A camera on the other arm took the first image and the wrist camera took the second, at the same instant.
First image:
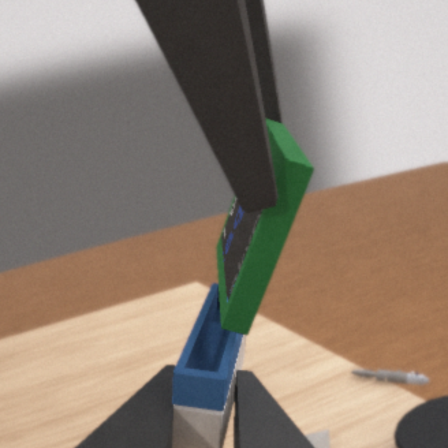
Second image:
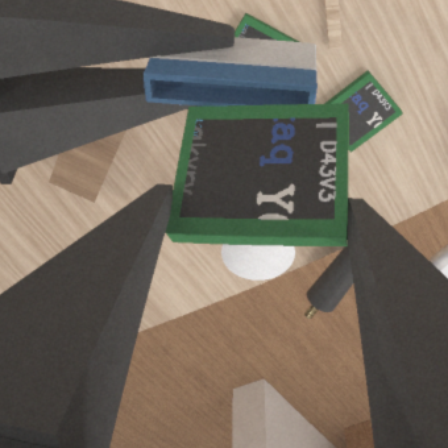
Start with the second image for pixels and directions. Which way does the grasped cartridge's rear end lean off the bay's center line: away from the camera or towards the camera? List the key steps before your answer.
If it were straight, the grasped cartridge would be seen about 41° from end-on
It's seen about 55° from end-on
Its rear end leans 55 - 41 = 14° away from the camera, so its leading end points towards the camera
Answer: Away
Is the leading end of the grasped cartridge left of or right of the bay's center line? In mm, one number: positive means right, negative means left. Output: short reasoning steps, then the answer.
Leading end at (268, 110), bay at (229, 94)
Gap along the axis ≈ 5.1 mm
Pushed straight in, it lands at (269, 99)
Its miss has a component of 40.2 px right
Scale that way ≈ 3.29 px/mm
Offset = 40.2 / 3.29 = 12.2 mm
Answer: +12.2
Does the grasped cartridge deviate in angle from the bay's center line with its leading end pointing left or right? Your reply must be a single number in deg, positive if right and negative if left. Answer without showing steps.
+1
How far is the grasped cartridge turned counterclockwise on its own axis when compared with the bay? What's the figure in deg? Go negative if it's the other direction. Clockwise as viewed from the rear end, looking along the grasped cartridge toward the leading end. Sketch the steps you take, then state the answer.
Across its leading end, its midline runs from (191, 112) to (348, 109)
Matched to the bay, that would run from (189, 103) to (347, 118)
So it's rolled about 11° counterclockwise
Answer: +11
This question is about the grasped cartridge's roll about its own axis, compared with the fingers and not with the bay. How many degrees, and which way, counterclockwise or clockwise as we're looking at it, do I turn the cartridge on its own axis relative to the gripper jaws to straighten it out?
11 degrees clockwise
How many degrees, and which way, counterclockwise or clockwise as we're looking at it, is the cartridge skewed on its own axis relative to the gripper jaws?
11 degrees counterclockwise
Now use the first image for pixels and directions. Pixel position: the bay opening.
(218, 322)
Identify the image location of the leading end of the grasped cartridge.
(229, 286)
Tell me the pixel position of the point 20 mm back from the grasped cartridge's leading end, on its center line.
(255, 218)
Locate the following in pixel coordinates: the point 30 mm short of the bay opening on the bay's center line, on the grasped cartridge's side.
(227, 204)
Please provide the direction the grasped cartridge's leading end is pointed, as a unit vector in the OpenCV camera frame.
[-0.32, 0.86, 0.39]
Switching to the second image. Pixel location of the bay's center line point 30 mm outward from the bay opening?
(218, 166)
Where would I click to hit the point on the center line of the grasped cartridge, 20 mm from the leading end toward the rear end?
(262, 169)
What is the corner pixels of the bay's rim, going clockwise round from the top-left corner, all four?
(150, 79), (309, 91), (307, 109), (151, 97)
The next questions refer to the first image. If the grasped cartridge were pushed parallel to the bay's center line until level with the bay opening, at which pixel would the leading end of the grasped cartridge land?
(228, 303)
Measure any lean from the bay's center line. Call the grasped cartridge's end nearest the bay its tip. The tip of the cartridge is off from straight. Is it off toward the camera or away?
away
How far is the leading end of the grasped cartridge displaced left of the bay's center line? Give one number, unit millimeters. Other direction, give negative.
-2.2
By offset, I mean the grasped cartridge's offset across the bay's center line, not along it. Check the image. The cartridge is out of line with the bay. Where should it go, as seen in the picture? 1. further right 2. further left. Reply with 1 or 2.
2
